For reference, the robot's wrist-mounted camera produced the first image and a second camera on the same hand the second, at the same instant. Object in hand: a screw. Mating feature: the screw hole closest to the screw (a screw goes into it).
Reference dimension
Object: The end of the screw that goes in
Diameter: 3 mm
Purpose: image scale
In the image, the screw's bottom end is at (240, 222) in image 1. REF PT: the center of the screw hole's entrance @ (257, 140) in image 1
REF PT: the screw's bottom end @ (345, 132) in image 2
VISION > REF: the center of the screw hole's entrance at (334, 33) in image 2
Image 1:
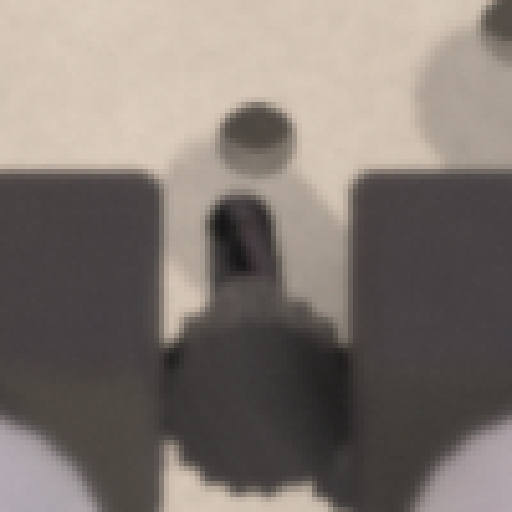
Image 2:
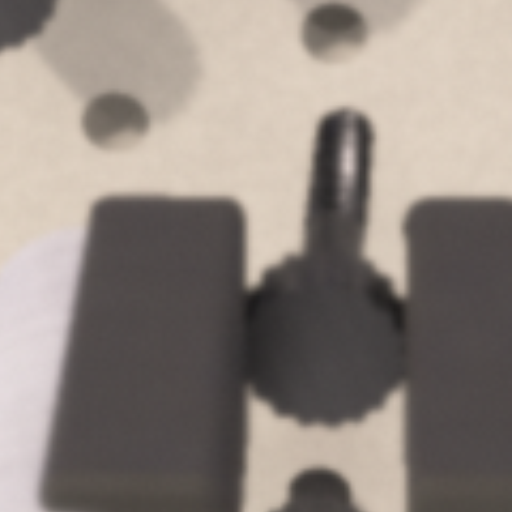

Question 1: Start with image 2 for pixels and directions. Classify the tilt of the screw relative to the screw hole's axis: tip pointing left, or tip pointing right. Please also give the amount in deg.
Right, 2°
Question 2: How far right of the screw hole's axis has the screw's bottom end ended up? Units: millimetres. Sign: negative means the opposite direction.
0.7
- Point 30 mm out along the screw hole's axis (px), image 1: (257, 449)
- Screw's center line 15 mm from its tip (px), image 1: (255, 379)
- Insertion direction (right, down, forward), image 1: [0.00, -0.27, 0.96]
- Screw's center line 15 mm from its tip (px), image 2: (325, 322)
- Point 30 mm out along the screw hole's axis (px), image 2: (321, 403)
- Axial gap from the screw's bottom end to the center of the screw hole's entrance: 9.5 mm
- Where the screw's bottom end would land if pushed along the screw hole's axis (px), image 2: (347, 34)
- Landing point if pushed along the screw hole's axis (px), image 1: (241, 140)
